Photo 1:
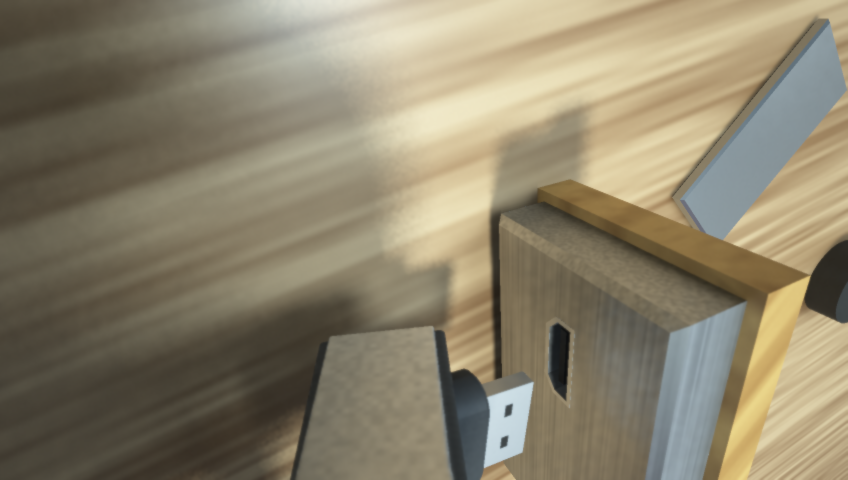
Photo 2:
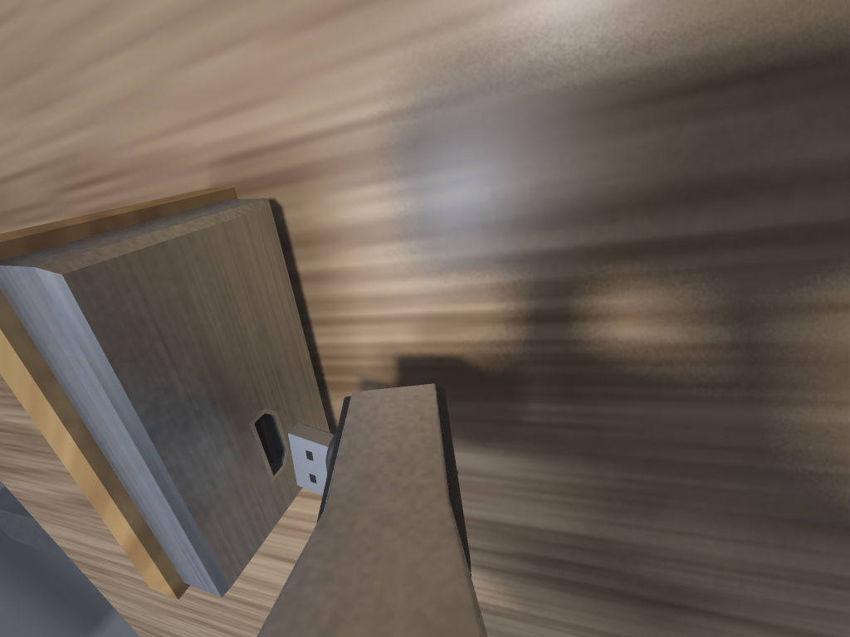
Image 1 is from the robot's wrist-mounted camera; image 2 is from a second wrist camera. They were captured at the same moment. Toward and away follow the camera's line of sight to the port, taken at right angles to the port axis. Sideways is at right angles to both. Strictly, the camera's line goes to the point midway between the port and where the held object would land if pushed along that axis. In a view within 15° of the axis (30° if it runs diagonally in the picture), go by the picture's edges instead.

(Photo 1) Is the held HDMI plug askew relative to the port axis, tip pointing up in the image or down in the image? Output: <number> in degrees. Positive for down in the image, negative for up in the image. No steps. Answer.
4
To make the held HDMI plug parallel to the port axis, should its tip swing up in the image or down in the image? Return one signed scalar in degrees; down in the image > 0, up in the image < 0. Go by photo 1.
-4
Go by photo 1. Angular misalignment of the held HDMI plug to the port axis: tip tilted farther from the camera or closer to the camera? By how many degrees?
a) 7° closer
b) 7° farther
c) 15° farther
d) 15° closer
b
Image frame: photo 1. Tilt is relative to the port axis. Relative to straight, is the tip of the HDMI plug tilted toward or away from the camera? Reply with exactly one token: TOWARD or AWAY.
AWAY
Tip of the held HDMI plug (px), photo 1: (520, 408)
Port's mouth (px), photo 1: (558, 359)
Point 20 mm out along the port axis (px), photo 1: (453, 403)
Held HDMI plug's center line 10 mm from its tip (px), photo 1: (466, 427)
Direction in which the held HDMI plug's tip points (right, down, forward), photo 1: [0.89, -0.14, 0.42]
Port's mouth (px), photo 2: (272, 441)
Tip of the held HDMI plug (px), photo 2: (299, 451)
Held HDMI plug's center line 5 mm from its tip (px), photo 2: (321, 459)
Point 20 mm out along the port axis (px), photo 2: (356, 460)
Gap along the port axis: 10.0 mm
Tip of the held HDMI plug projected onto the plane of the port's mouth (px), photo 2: (257, 441)
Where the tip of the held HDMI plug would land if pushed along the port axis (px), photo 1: (570, 385)
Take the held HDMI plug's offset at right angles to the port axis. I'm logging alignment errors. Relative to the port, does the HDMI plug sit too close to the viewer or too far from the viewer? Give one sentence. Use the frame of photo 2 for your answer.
It sits too close to the viewer.
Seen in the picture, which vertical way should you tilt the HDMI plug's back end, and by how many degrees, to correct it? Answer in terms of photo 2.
Up, 6°
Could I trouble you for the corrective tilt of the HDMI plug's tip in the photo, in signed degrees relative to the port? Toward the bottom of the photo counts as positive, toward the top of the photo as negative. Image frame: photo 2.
+6°
